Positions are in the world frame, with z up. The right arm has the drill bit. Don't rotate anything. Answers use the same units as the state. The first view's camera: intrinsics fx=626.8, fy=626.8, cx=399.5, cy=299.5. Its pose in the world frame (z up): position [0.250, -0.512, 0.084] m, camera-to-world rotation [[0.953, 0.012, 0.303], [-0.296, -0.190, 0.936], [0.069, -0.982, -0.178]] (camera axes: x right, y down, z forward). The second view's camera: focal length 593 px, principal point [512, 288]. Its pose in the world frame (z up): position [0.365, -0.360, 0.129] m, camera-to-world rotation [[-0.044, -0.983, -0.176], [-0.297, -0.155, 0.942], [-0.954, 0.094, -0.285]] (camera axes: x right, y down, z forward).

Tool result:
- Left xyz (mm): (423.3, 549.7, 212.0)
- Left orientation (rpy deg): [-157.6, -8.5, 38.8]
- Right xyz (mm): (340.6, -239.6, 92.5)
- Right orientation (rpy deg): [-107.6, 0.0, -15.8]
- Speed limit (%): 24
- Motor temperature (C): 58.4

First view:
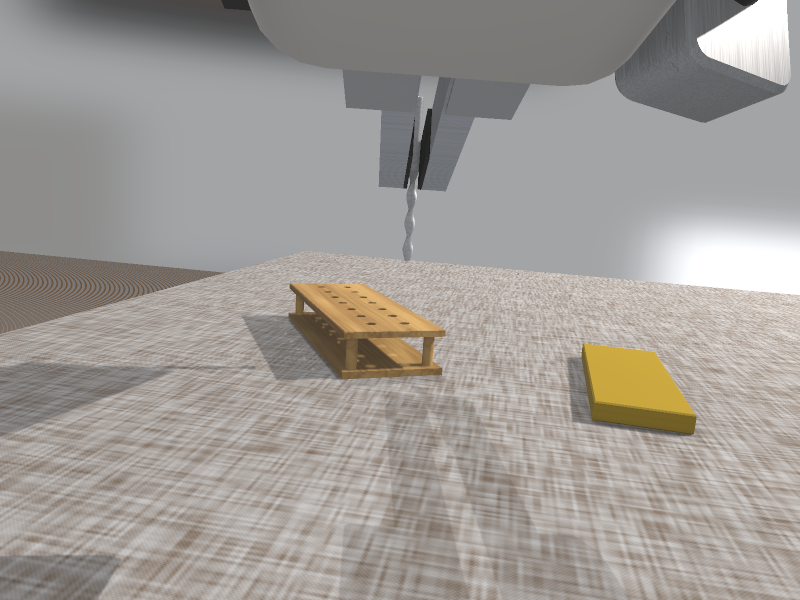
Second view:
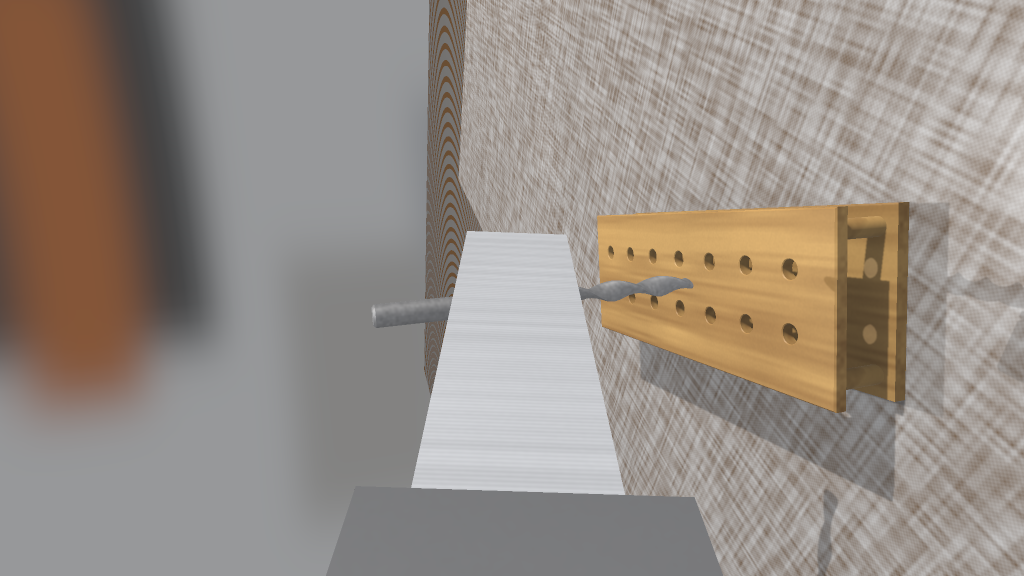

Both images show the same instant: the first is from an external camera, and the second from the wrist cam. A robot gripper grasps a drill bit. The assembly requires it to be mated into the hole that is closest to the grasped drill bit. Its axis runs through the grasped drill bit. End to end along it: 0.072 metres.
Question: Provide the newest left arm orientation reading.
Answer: [-157.6, -8.5, 38.8]
